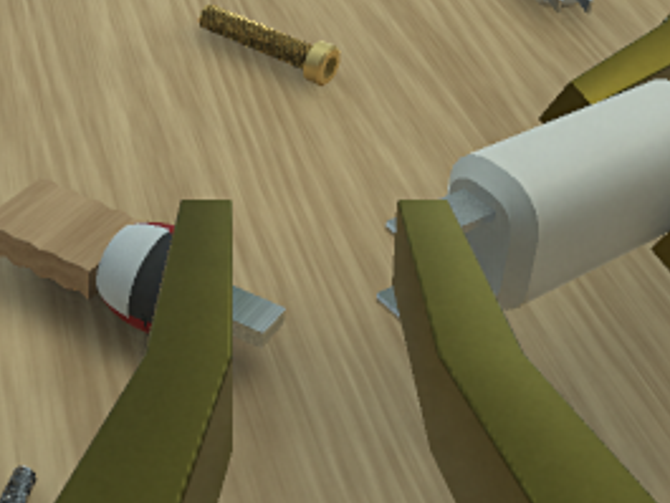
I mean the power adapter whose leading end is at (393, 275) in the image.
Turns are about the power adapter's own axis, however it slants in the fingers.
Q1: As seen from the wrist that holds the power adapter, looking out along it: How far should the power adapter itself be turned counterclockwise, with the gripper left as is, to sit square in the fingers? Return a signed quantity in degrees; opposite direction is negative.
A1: +25
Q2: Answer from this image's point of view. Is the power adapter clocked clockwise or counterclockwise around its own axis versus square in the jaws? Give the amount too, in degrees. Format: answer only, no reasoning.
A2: 25 deg counterclockwise
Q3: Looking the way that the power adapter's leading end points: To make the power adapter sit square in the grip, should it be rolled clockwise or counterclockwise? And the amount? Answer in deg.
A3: 25 deg counterclockwise
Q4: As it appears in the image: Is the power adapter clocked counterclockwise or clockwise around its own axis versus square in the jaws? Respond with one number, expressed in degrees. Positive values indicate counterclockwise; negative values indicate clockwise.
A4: +25
